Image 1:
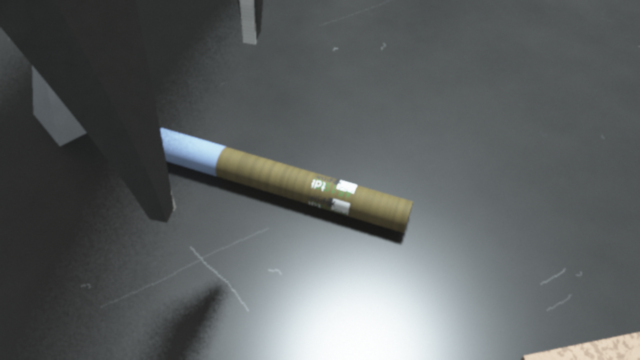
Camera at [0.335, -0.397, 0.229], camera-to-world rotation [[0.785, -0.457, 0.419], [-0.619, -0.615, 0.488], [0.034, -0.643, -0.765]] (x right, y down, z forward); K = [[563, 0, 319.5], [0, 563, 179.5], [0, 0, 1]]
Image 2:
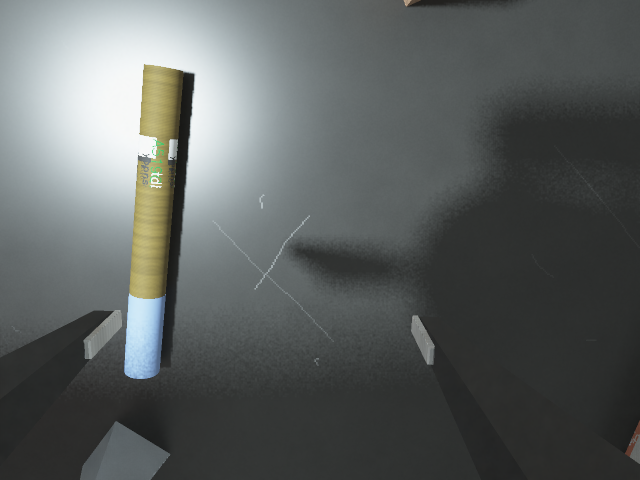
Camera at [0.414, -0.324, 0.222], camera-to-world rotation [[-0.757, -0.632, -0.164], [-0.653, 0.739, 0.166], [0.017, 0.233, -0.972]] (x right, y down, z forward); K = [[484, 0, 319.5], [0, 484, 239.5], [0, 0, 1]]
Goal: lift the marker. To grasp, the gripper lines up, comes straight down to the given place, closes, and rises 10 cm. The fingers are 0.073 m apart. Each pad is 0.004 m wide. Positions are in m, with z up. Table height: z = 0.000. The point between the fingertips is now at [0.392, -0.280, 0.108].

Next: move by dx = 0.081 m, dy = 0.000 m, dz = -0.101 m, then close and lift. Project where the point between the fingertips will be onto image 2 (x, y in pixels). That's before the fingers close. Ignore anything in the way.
[141, 113]

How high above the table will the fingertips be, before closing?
0.007 m

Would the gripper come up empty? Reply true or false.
false

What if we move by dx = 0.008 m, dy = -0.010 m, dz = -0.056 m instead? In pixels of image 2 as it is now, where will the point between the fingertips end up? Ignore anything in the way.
[281, 224]

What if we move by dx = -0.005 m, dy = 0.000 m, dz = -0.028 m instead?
[287, 293]
